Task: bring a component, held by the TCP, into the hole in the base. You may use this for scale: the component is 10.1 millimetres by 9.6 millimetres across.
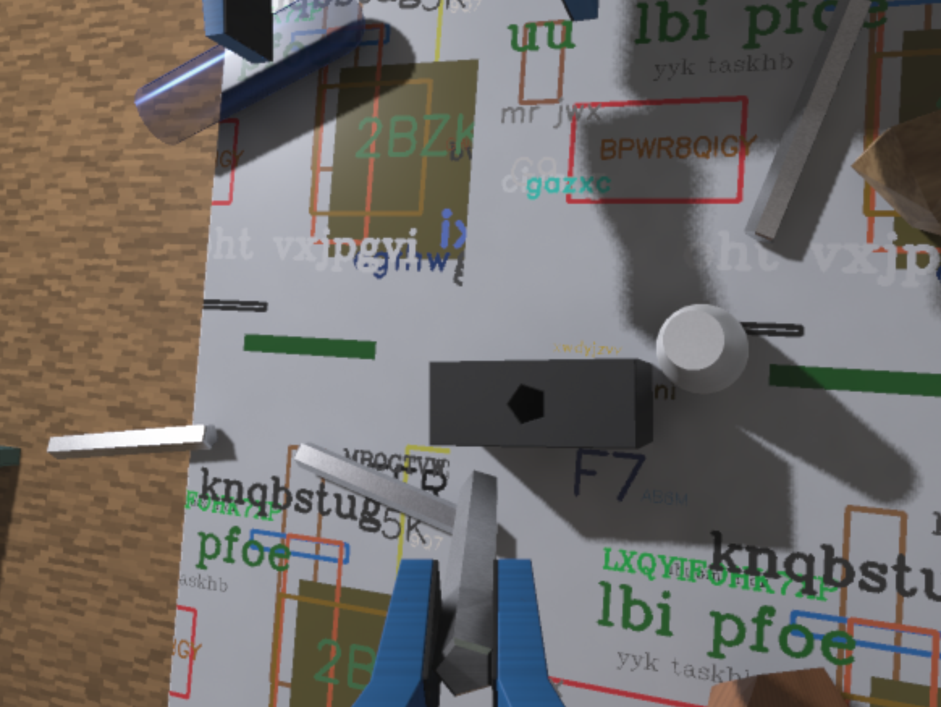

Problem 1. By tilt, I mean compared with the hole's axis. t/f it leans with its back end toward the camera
true
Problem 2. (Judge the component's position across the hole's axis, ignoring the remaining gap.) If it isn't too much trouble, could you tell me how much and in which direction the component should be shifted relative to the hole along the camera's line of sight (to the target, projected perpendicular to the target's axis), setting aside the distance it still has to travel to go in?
6.7 mm toward the camera
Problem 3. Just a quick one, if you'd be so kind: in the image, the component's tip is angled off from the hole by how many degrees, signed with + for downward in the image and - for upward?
-16.8°
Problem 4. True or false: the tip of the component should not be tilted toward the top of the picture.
True
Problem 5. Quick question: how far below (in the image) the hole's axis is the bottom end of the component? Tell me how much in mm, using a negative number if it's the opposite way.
19.9
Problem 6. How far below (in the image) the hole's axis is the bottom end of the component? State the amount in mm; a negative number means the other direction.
19.9
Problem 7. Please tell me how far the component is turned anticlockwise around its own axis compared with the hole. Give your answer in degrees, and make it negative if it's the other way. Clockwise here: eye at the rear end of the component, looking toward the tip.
-1.9
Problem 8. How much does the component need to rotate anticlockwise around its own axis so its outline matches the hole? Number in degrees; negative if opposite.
1.9
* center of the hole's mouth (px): (527, 404)
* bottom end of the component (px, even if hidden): (480, 487)
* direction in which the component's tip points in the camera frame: [0.01, -0.17, 0.98]
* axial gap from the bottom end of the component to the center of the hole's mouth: 34.8 mm
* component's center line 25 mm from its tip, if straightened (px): (444, 500)
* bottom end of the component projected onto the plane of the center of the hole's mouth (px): (519, 474)
